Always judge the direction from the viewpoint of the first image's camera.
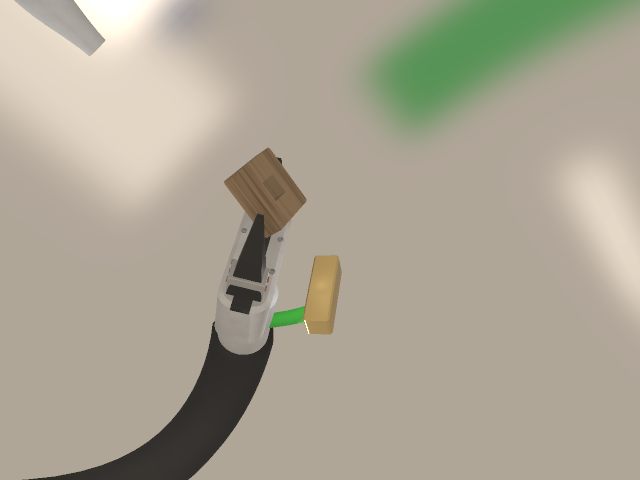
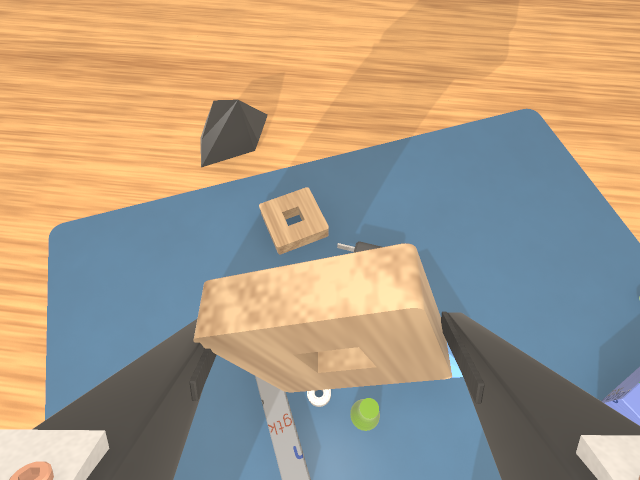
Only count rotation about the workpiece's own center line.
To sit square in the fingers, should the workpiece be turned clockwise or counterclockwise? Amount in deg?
counterclockwise, 20°

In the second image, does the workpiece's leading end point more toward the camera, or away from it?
away
